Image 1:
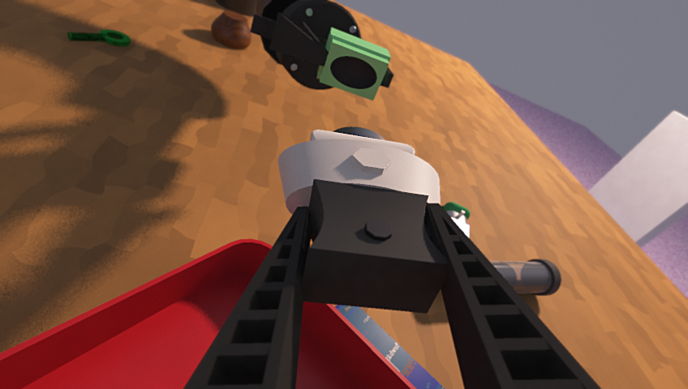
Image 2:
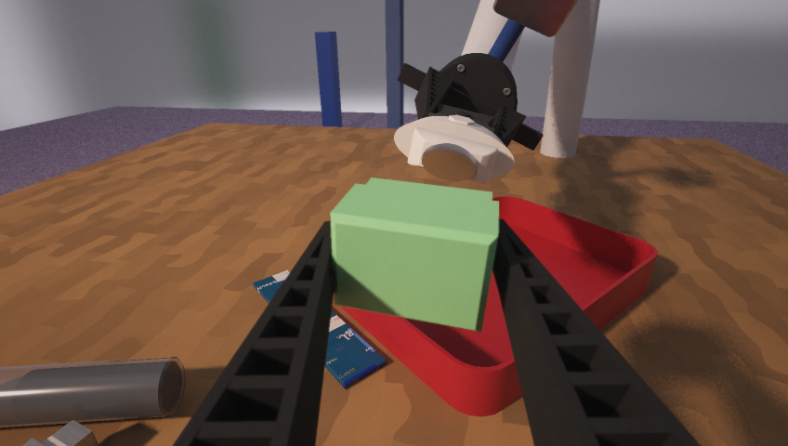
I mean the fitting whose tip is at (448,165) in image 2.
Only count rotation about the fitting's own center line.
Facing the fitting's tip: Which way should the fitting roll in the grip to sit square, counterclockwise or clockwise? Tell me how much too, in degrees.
13° clockwise
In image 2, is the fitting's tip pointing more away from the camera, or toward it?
toward
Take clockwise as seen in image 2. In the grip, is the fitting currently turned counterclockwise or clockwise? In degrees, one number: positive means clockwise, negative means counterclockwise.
-13
